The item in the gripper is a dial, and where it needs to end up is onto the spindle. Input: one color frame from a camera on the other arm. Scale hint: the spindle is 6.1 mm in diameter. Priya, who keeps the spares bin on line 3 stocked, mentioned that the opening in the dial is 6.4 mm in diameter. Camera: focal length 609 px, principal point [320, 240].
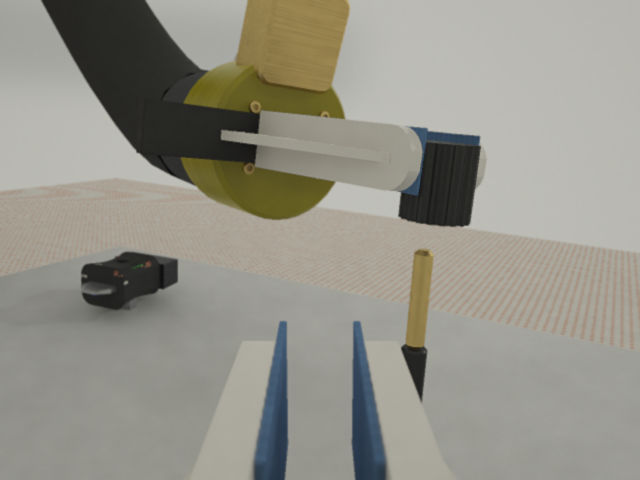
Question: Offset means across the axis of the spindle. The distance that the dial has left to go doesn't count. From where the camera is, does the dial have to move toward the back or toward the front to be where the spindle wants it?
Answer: front
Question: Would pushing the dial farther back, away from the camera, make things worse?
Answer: Yes
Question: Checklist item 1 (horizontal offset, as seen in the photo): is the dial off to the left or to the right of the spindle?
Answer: Right
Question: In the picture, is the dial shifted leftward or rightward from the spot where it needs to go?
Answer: It's shifted rightward.
